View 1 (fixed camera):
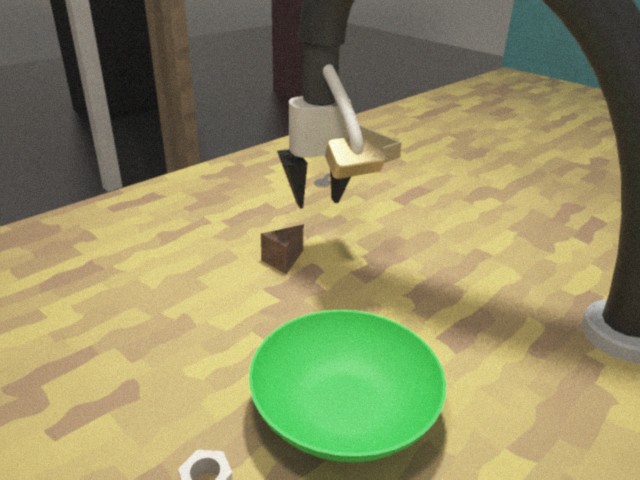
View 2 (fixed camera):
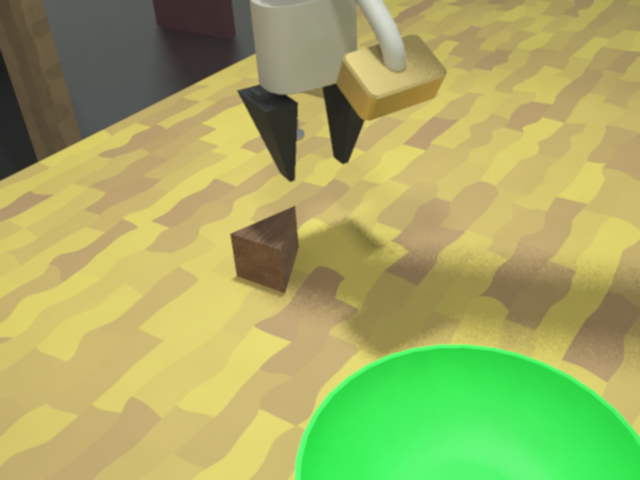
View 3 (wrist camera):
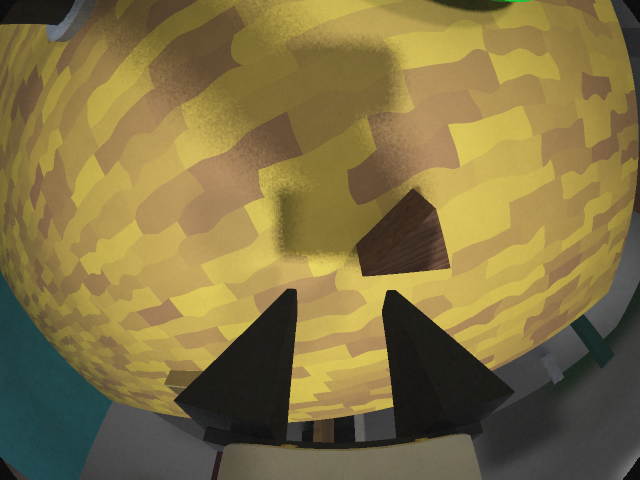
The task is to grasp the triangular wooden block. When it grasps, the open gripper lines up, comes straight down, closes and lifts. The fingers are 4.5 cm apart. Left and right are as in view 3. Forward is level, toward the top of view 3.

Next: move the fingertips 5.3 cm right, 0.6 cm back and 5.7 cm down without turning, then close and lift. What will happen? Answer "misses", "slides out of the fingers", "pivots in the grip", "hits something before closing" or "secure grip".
hits something before closing
